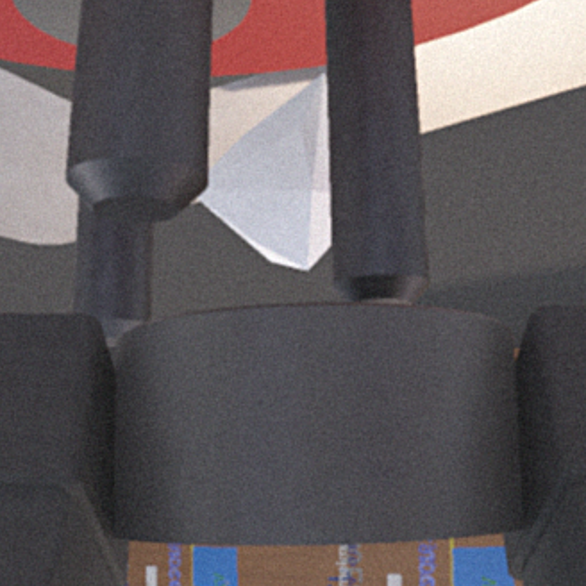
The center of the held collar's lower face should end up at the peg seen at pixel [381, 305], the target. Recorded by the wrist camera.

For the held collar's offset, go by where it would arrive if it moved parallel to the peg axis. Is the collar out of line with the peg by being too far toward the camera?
Yes
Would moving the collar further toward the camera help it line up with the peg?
No
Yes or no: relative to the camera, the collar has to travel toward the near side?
No
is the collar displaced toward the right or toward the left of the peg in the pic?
toward the left
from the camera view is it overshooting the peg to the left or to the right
to the left
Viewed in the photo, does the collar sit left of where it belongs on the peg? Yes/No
Yes
